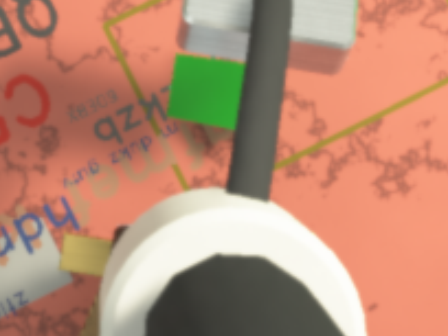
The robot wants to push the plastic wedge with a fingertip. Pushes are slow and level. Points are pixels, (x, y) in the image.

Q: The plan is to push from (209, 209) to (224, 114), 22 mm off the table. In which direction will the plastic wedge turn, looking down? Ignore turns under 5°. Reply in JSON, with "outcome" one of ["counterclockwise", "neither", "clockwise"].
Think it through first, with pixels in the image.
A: In the image, it goes mostly up.
The center of mass is at (224, 93).
The push's line passes through the center of mass.
Pushing up, through the center of mass, slides it with almost no turn.
Answer: {"outcome": "neither"}
